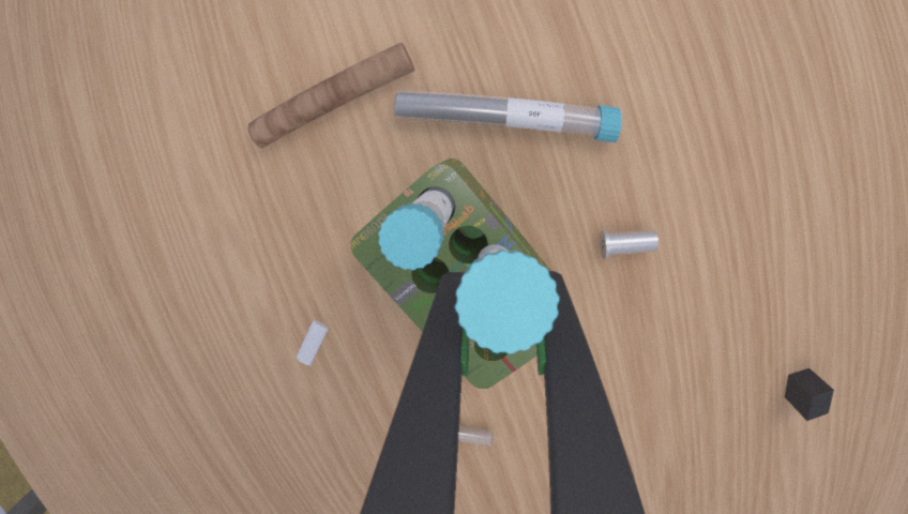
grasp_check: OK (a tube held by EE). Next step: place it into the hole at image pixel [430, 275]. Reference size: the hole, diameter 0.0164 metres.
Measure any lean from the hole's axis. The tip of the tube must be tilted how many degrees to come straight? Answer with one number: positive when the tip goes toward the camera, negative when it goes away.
+12°
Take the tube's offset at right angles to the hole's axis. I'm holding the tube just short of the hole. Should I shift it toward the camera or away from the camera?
I should shift it away from the camera.
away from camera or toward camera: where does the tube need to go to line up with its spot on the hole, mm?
away from camera, 13.0 mm
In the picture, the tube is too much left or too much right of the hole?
Too much right
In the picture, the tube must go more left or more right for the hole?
More left
